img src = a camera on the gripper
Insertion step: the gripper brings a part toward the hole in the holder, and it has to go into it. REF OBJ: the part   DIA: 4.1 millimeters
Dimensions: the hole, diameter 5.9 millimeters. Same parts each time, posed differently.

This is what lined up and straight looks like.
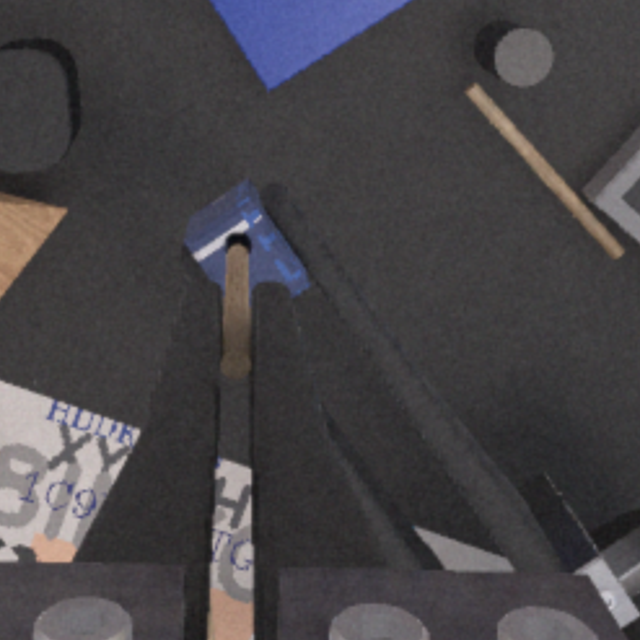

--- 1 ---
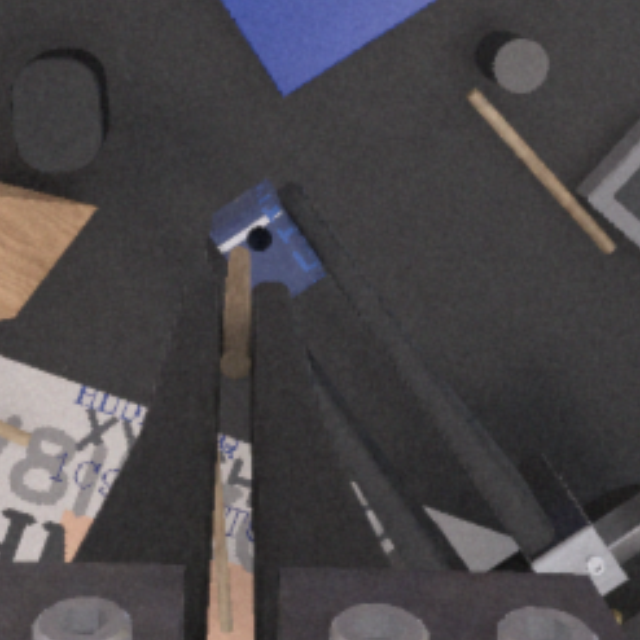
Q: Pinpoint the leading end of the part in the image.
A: [239, 256]

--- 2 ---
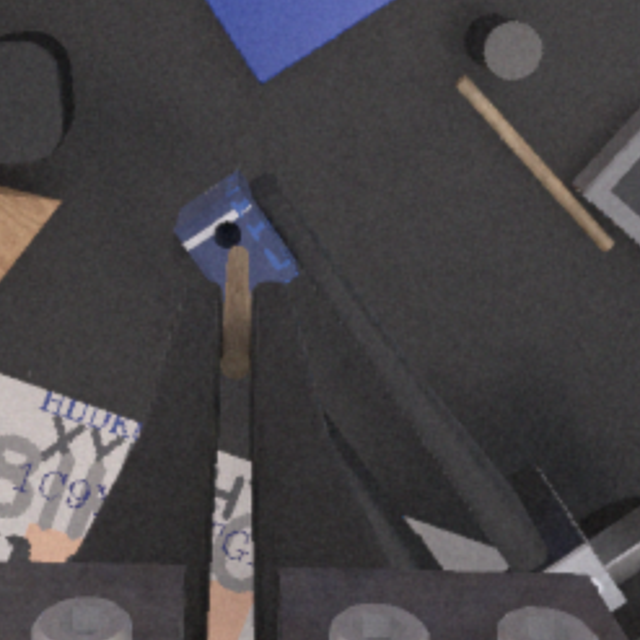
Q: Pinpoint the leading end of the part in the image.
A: [238, 256]

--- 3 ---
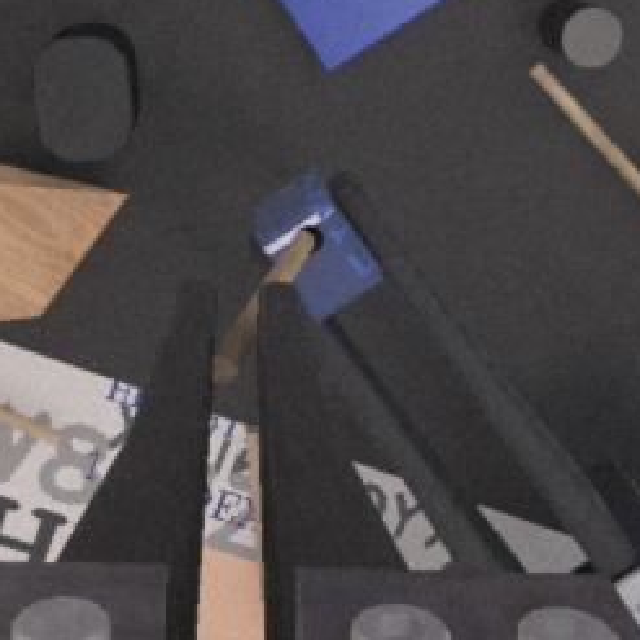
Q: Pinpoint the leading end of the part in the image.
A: [303, 241]

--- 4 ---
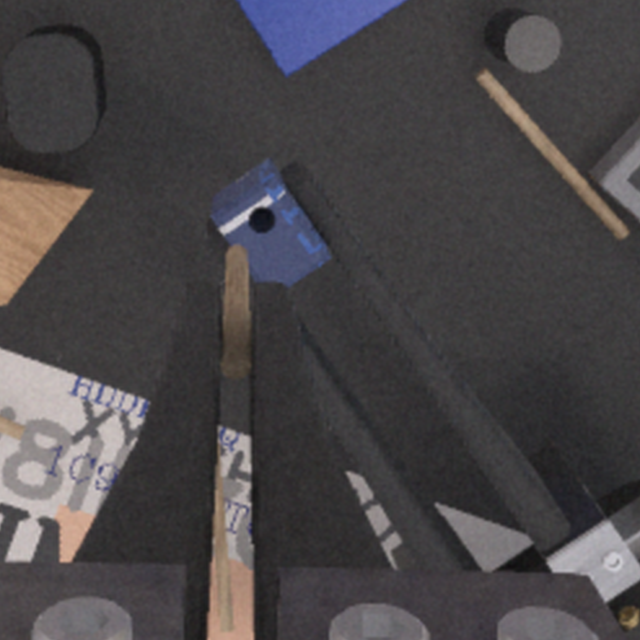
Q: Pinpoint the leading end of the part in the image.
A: [237, 255]

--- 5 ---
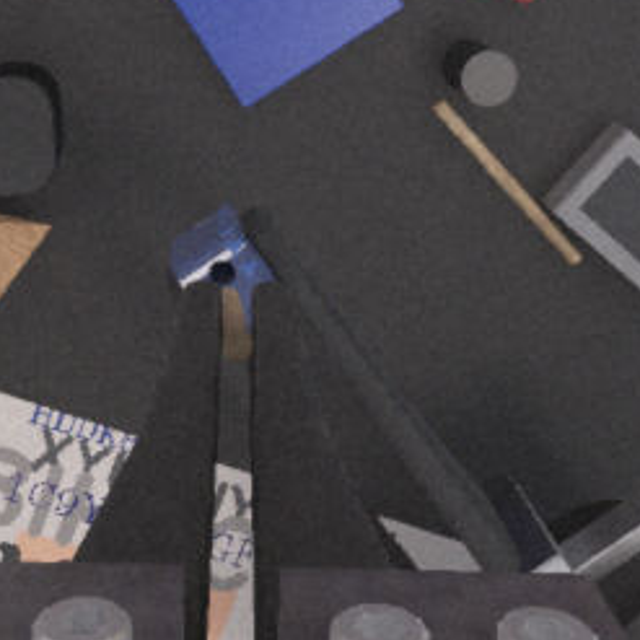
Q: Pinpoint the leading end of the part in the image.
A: [228, 298]

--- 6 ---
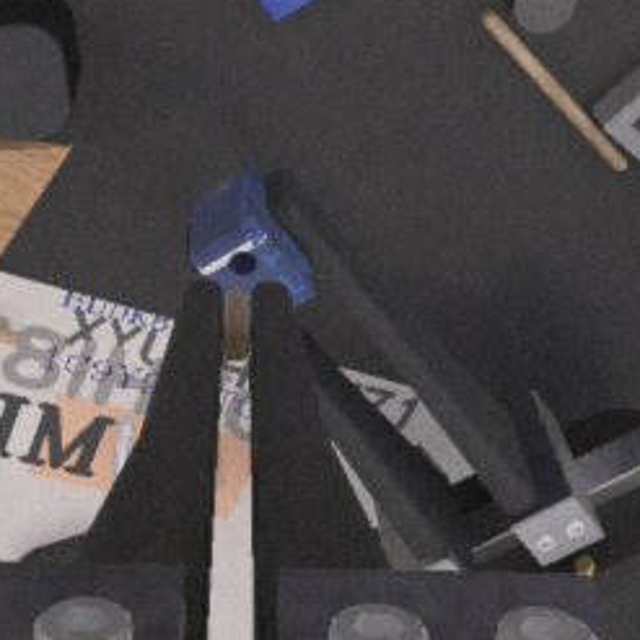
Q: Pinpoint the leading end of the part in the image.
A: [236, 298]

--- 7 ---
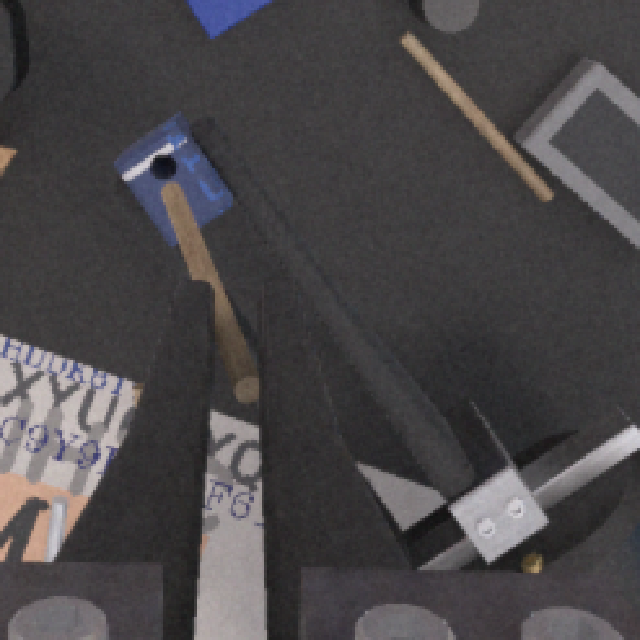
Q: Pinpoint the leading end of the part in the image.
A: [171, 191]
